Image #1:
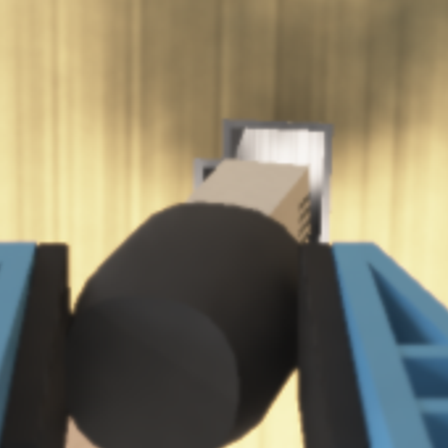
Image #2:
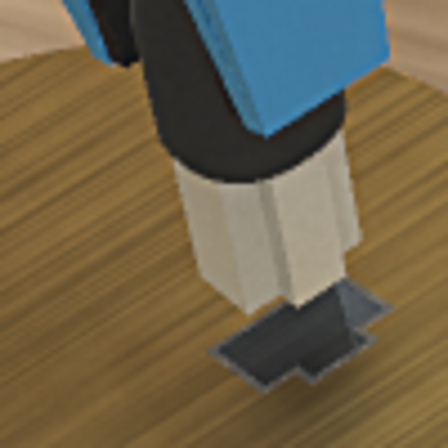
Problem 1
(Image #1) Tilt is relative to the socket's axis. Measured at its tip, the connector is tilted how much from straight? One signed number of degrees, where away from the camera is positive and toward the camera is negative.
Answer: -2°

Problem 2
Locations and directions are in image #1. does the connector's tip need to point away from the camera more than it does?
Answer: yes

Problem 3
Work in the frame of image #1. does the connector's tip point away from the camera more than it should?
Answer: no

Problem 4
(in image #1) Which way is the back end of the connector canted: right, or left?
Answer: It's canted left.
